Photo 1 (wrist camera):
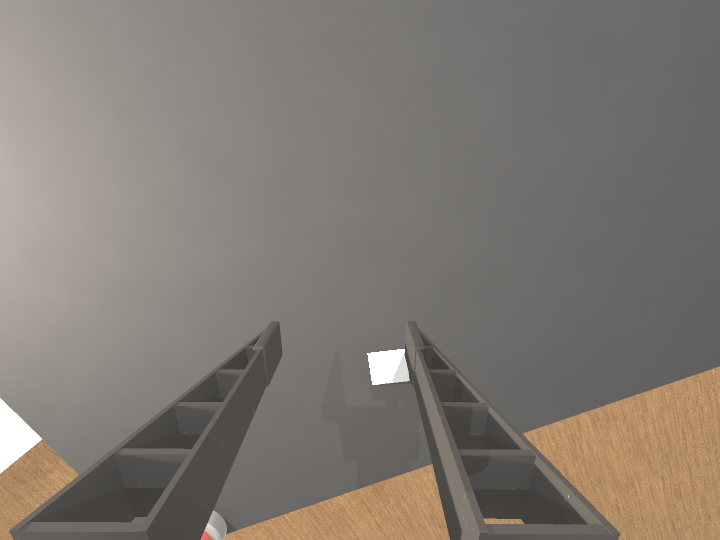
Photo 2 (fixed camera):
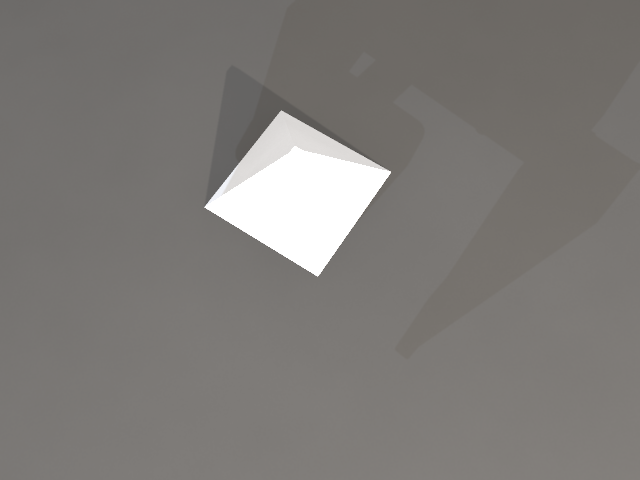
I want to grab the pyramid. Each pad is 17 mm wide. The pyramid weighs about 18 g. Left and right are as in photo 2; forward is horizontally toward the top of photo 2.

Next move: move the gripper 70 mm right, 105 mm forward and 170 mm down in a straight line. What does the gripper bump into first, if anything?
The pyramid
